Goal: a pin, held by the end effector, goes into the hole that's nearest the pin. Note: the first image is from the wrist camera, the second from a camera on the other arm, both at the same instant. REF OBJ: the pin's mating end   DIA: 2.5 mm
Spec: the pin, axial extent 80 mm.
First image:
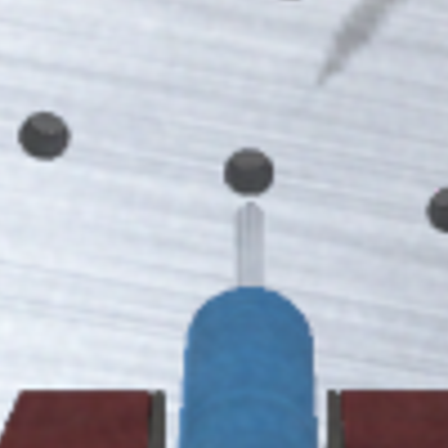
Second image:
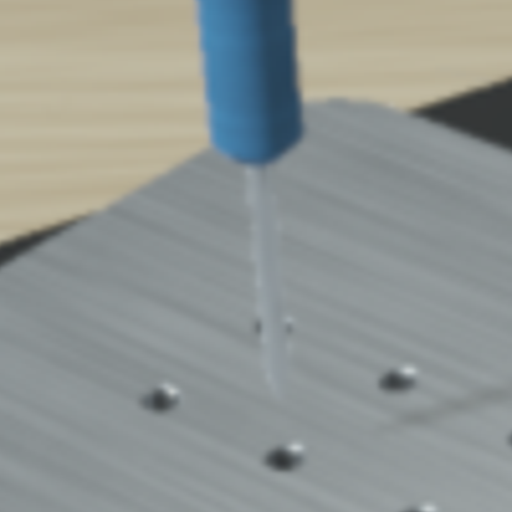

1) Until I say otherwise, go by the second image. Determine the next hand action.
It's lined up and straight, so push it straight in.
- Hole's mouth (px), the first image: (249, 173)
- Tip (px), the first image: (250, 202)
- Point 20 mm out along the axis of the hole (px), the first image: (249, 259)
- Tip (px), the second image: (280, 398)
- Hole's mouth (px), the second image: (284, 458)
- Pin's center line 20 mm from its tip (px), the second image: (264, 221)
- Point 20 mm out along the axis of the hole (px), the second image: (270, 285)
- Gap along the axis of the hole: 7.1 mm
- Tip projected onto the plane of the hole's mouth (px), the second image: (285, 458)
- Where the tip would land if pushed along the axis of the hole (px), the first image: (250, 173)
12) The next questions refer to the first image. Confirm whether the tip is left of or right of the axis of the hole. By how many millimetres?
0.1 mm right
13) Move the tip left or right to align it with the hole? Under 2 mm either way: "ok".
ok
